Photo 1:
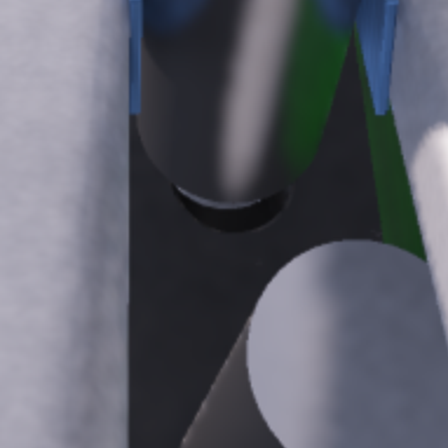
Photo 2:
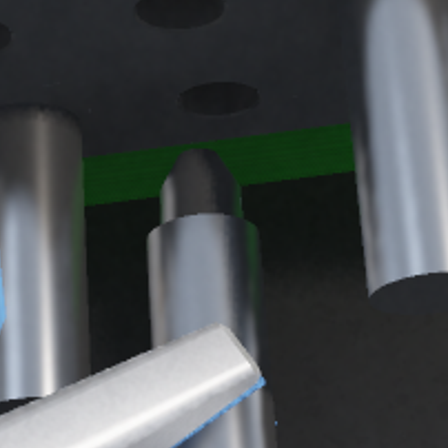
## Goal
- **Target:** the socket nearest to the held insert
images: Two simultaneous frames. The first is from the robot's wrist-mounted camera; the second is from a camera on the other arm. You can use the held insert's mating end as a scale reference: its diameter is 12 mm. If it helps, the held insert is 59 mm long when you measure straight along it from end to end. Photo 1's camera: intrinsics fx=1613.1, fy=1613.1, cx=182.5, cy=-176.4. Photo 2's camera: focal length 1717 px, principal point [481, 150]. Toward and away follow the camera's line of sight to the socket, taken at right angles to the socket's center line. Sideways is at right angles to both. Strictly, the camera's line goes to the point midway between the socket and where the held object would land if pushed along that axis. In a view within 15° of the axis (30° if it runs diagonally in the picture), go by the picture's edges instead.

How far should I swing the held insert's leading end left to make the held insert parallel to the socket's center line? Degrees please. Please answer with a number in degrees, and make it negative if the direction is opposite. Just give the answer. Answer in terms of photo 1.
4.4

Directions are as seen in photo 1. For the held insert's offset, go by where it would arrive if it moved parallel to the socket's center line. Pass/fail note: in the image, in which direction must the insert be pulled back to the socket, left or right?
Right

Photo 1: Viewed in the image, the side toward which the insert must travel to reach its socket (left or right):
Right

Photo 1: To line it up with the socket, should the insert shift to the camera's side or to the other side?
the other side

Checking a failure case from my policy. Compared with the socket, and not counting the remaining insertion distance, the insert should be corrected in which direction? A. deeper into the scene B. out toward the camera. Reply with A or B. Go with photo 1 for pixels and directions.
A
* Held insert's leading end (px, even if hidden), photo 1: [222, 168]
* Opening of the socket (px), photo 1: [232, 171]
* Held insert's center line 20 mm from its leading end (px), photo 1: [235, 82]
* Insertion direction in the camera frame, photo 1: [-0.11, 0.53, 0.84]
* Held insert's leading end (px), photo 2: [198, 158]
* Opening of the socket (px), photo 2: [219, 100]
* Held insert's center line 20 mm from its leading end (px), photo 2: [206, 278]
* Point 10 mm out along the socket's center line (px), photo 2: [223, 159]
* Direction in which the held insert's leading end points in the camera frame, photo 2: [-0.13, -0.88, 0.46]
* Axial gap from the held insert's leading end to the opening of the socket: 10 mm
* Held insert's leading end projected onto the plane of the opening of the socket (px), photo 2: [193, 95]
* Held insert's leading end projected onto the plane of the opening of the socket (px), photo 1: [207, 204]
